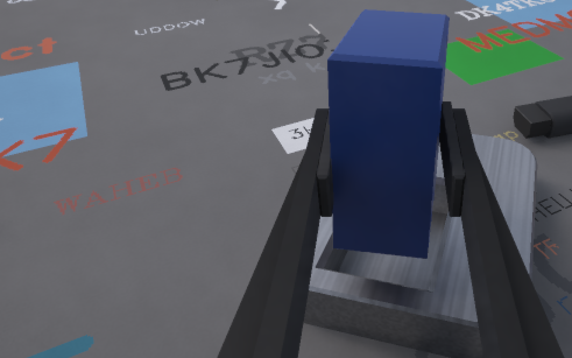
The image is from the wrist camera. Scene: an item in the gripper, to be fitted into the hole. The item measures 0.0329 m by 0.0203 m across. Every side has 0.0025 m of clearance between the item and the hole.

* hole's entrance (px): (395, 219)
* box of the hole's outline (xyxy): [323, 169, 454, 286]
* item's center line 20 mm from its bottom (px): (392, 138)
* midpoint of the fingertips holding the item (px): (390, 119)
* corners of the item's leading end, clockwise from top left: (364, 173), (432, 180), (423, 258), (338, 249)
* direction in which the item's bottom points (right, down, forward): [-0.03, 0.87, 0.48]
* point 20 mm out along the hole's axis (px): (395, 157)
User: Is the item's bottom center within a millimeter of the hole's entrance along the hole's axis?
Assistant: no
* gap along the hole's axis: 8.0 mm
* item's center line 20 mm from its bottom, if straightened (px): (390, 143)
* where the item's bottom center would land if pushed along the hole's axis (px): (390, 235)
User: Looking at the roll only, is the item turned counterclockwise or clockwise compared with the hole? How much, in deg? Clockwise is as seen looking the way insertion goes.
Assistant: 6.9 degrees counterclockwise
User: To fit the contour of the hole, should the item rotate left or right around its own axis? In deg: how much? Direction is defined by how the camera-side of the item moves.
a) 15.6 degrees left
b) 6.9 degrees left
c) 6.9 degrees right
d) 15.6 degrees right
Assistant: b
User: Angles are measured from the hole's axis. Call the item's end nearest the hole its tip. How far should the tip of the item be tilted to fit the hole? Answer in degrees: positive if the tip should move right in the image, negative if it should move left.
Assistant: +1.6°
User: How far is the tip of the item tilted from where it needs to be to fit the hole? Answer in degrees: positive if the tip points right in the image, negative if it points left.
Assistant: -1.6°
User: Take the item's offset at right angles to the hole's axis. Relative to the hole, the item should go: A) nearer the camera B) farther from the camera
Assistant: B
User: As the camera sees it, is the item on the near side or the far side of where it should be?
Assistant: the near side
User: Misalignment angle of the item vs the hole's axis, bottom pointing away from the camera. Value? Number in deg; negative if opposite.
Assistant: -5.9
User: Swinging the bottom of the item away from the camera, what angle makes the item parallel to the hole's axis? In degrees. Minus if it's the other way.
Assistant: 5.9
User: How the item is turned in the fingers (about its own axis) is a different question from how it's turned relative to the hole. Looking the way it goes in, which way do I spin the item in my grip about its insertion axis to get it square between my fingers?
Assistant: Counterclockwise
